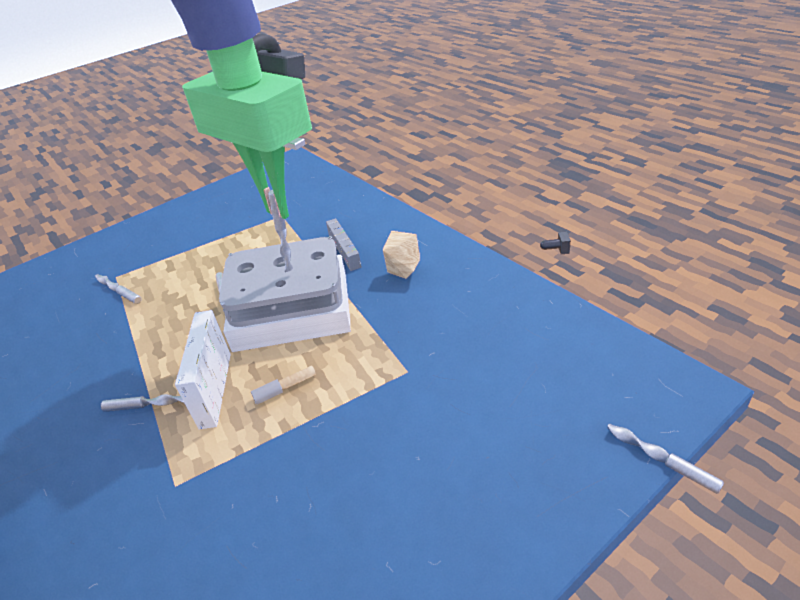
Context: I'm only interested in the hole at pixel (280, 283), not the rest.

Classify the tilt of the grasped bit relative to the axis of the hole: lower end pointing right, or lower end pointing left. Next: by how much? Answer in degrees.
4° left
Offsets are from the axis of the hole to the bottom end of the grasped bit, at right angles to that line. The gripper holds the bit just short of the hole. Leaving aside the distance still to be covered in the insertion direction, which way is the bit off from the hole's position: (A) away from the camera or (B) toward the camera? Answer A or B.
A
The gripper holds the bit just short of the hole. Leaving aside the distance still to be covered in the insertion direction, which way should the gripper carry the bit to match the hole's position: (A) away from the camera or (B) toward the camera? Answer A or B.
B
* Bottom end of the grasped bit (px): x=288, y=269
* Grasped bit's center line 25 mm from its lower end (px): x=285, y=251
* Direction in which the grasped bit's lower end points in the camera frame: [0.04, 0.78, 0.62]
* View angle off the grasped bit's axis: 56°
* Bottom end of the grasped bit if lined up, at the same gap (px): x=278, y=277
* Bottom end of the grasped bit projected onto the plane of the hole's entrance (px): x=290, y=276
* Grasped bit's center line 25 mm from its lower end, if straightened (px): x=283, y=252
